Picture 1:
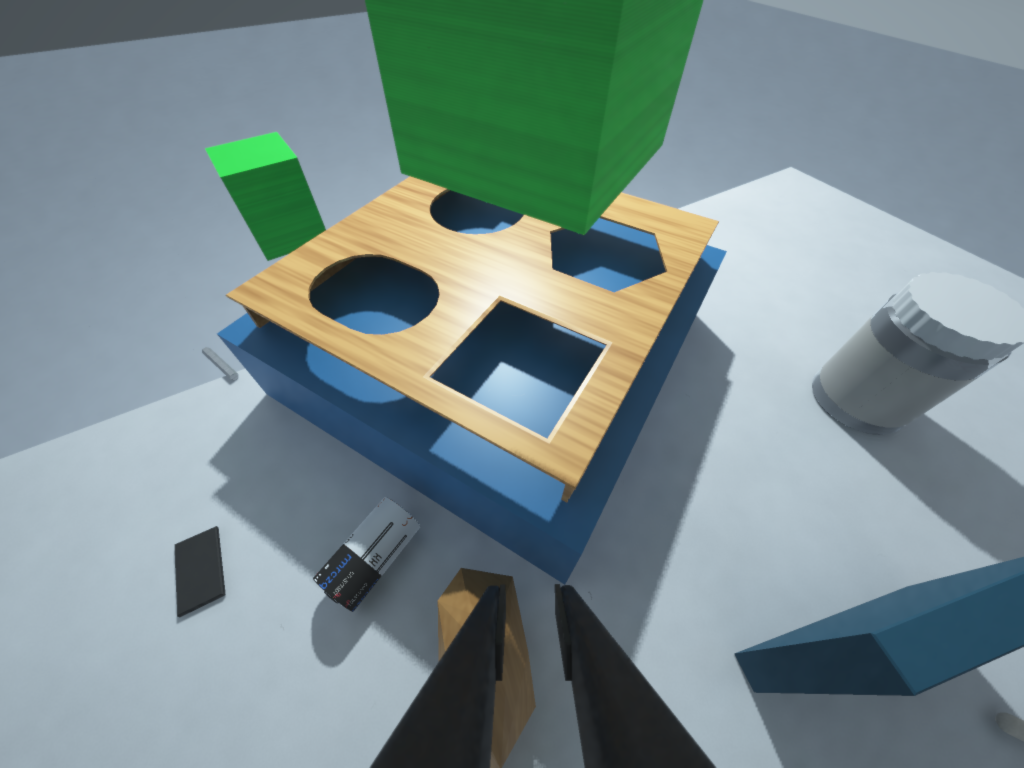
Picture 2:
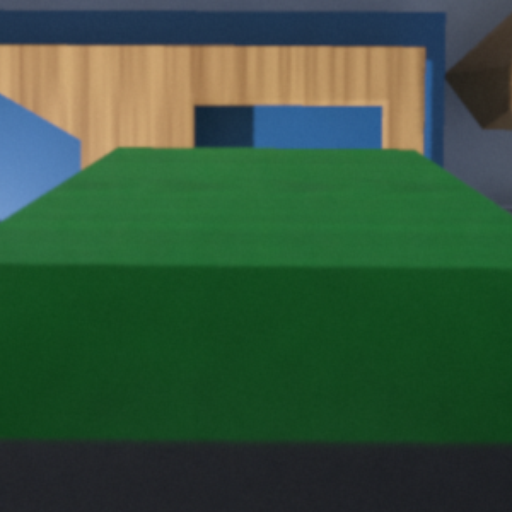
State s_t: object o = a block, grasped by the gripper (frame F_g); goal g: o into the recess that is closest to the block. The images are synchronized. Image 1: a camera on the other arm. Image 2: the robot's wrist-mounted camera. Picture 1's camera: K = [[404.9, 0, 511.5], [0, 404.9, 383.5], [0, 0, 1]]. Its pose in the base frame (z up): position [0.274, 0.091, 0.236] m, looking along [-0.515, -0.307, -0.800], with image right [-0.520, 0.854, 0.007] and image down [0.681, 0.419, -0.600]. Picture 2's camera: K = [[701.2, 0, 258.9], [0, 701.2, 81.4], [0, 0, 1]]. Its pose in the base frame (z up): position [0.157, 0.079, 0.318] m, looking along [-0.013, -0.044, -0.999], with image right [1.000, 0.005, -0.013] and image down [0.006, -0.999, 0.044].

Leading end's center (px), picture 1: (538, 158)
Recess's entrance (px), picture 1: (521, 359)
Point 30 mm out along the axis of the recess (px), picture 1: (522, 312)
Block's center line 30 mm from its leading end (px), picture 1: (545, 35)
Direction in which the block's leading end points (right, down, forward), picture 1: [-0.01, 0.60, 0.80]
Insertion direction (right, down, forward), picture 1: [-0.01, 0.60, 0.80]
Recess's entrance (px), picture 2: (287, 199)
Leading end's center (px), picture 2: (264, 293)
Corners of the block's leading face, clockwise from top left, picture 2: (117, 146), (414, 148), (409, 439), (118, 435)
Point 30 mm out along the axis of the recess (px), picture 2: (290, 221)
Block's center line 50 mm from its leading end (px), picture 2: (262, 423)
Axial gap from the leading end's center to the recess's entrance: 89.3 mm
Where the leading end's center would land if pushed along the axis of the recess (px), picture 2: (266, 200)
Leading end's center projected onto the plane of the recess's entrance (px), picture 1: (527, 349)

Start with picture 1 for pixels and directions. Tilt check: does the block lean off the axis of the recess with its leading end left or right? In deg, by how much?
0.0 degrees

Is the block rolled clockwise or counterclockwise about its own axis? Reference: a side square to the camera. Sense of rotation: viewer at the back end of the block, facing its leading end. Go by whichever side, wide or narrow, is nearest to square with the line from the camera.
Clockwise

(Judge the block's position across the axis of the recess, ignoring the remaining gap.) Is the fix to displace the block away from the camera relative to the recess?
No

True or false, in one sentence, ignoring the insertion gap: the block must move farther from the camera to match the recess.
False, it must not move farther from the camera.

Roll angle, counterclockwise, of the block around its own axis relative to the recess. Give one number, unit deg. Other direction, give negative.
0.0
